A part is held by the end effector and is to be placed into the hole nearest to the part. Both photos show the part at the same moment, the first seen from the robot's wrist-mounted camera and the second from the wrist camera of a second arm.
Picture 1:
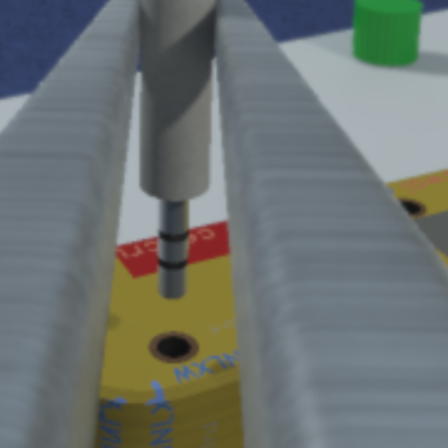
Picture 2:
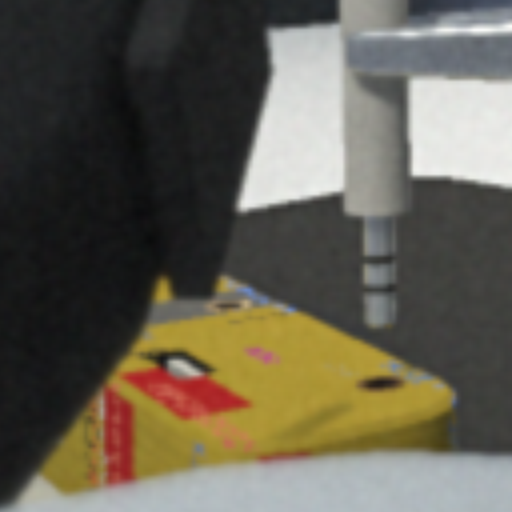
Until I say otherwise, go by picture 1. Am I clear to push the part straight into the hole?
Yes. It's lined up and straight, so slide it straight in.
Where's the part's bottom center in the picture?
x=172, y=294
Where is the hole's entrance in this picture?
x=173, y=347
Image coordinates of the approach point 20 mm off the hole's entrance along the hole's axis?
x=176, y=192
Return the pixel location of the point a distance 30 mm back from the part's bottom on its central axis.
x=177, y=48
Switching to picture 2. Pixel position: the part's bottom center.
x=380, y=325
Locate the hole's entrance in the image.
x=381, y=383
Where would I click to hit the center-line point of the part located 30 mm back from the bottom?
x=375, y=74
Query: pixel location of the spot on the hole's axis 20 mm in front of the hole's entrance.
x=378, y=217
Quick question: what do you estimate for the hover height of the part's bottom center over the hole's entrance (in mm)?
7.1 mm
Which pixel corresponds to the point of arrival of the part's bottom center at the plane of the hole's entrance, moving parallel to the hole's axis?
x=381, y=384
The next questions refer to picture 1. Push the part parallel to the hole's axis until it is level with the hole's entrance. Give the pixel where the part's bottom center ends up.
x=171, y=347
